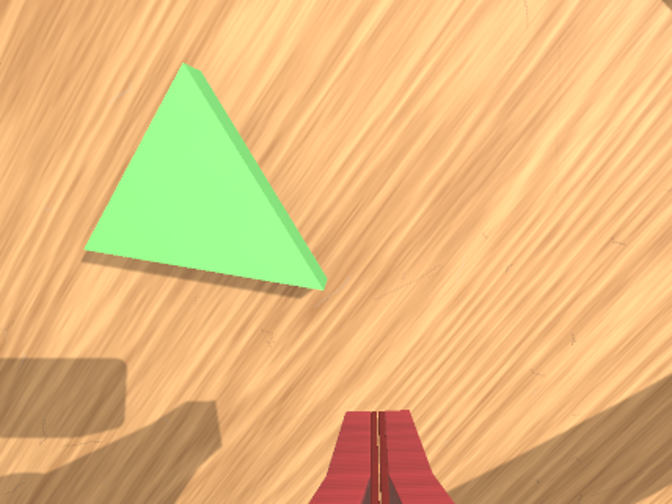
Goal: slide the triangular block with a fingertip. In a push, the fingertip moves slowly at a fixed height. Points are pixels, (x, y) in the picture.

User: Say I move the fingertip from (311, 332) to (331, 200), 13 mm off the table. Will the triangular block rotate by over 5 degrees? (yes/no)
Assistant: yes
